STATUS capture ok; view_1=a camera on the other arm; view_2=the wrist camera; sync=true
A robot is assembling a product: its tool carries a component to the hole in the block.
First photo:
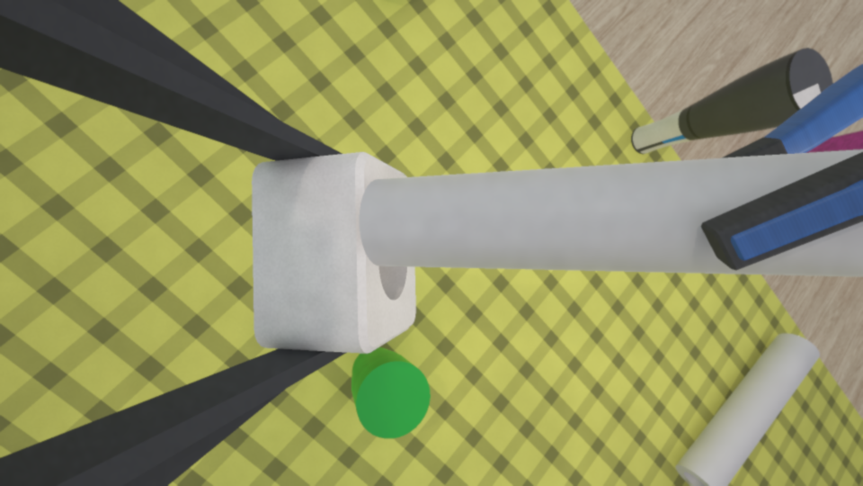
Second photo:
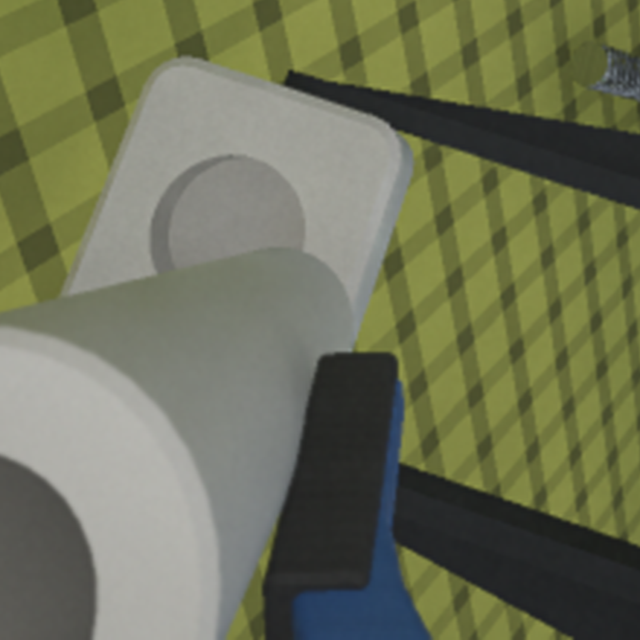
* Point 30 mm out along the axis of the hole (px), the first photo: (489, 258)
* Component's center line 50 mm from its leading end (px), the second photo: (222, 371)
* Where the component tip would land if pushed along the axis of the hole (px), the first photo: (377, 223)
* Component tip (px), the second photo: (274, 327)
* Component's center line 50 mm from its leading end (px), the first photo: (565, 219)
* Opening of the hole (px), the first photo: (394, 260)
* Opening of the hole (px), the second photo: (227, 233)

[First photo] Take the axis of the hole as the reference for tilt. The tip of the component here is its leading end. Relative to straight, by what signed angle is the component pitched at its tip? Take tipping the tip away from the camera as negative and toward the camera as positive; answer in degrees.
-4°
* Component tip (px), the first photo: (381, 222)
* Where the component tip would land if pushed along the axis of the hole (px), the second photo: (275, 327)

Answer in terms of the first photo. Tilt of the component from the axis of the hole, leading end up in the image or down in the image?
Up

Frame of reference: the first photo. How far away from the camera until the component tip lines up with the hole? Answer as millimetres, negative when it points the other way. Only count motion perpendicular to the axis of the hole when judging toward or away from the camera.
12.2

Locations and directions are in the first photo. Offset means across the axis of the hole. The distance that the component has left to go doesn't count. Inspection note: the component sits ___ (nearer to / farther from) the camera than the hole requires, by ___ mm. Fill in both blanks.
Nearer to, 12.2 mm

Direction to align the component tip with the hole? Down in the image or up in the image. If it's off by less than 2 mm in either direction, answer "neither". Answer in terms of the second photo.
Up

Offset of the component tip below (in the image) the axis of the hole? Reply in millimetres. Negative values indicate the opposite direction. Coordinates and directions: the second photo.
14.4
